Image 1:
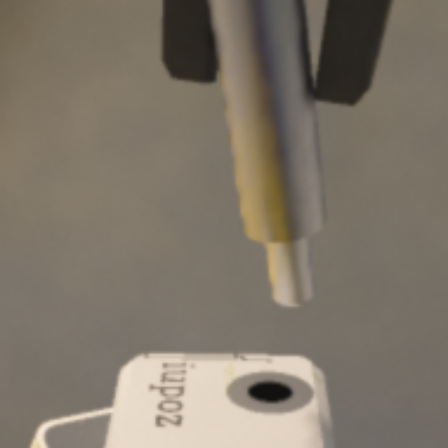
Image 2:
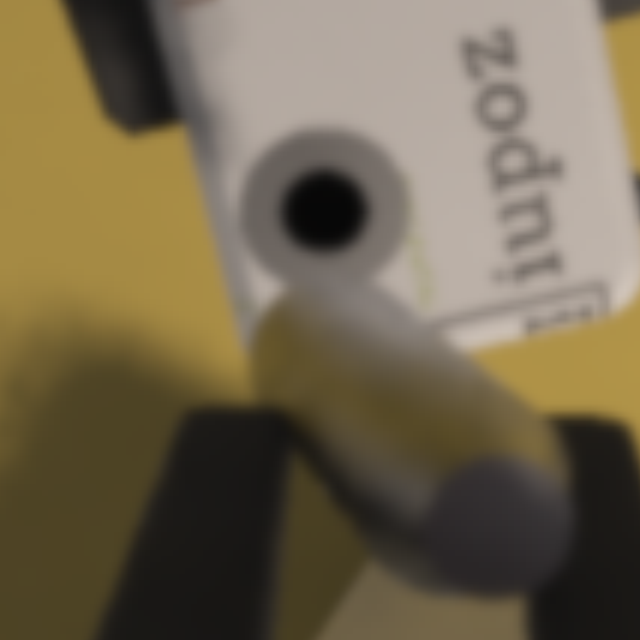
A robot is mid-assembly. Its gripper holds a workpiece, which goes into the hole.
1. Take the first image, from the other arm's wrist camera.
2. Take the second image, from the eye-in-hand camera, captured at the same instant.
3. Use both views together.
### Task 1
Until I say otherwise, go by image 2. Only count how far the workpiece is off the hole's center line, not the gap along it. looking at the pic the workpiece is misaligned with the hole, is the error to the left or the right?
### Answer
to the left
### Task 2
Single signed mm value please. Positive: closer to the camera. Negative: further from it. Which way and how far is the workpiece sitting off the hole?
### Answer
-3.8
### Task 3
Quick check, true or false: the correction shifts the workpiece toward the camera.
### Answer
True
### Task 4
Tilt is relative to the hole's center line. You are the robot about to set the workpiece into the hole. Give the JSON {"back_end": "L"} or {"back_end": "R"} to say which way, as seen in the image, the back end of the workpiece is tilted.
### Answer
{"back_end": "R"}
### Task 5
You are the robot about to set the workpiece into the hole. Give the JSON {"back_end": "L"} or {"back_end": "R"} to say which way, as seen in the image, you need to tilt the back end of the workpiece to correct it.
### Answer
{"back_end": "L"}
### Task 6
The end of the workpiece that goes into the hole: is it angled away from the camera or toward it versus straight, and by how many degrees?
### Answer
Away from the camera, 8°
